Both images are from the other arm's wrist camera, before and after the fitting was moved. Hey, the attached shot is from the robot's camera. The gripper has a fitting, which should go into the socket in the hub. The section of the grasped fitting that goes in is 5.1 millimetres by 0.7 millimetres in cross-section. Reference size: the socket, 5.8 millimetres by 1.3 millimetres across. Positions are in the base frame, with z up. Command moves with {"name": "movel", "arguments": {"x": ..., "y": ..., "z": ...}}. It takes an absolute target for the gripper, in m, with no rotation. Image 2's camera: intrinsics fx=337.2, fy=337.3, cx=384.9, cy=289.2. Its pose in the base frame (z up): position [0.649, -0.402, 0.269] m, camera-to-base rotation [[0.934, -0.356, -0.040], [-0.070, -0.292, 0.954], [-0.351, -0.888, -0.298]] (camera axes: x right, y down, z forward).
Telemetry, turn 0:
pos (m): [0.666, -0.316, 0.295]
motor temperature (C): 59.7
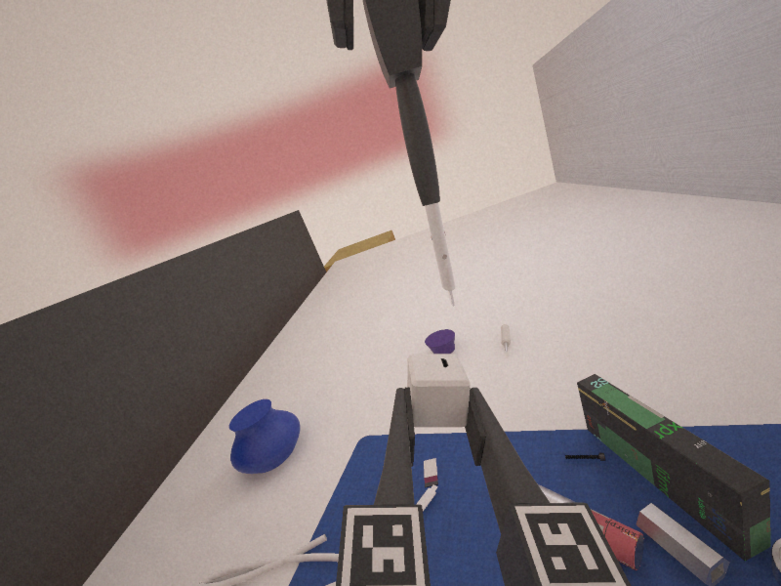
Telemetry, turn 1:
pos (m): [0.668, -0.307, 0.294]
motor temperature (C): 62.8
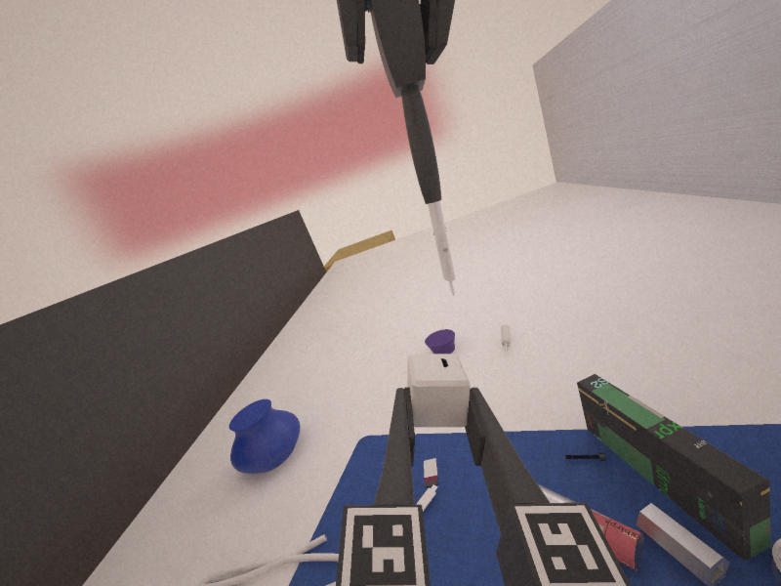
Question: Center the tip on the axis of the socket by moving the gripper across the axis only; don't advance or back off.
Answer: {"name": "movel", "arguments": {"x": 0.668, "y": -0.301, "z": 0.294}}

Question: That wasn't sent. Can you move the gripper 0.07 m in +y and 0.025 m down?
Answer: {"name": "movel", "arguments": {"x": 0.668, "y": -0.237, "z": 0.269}}

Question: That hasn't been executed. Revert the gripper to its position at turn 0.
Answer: {"name": "movel", "arguments": {"x": 0.666, "y": -0.316, "z": 0.295}}

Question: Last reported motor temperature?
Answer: 62.8 C
